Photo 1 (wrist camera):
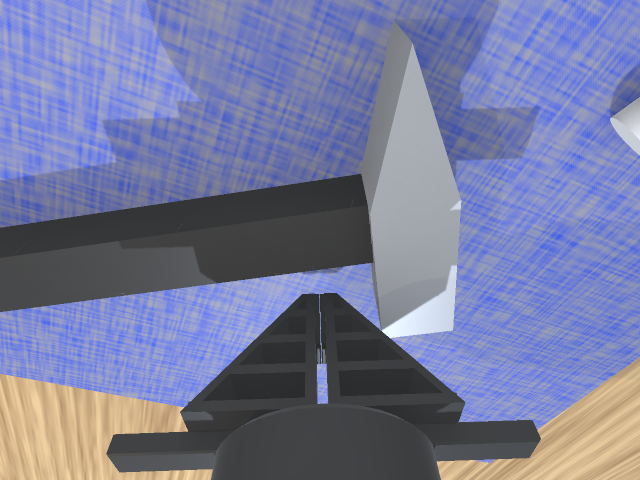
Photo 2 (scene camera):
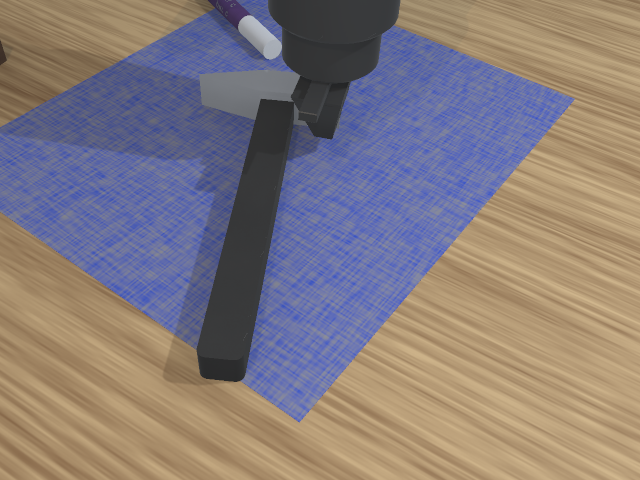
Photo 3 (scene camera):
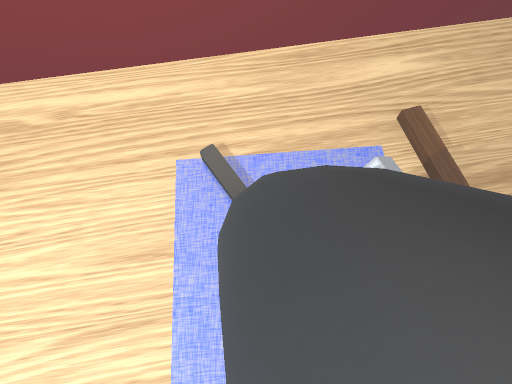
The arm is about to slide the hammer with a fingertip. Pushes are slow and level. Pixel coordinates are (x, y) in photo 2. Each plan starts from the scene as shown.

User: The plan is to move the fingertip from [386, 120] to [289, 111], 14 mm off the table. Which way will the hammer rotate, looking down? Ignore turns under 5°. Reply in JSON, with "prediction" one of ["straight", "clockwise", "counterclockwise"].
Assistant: {"prediction": "straight"}

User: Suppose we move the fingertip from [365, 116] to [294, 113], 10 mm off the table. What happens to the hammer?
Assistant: It slides along with almost no turn.

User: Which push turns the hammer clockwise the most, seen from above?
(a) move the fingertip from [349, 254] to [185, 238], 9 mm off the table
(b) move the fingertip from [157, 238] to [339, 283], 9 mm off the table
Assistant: (a)

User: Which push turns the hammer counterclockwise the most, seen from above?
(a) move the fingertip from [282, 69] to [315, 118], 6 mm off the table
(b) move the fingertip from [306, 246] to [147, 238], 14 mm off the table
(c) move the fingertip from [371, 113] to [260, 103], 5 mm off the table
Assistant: (c)

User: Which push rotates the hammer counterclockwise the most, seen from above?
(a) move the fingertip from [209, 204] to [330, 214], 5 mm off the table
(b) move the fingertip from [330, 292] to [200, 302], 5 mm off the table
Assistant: (a)
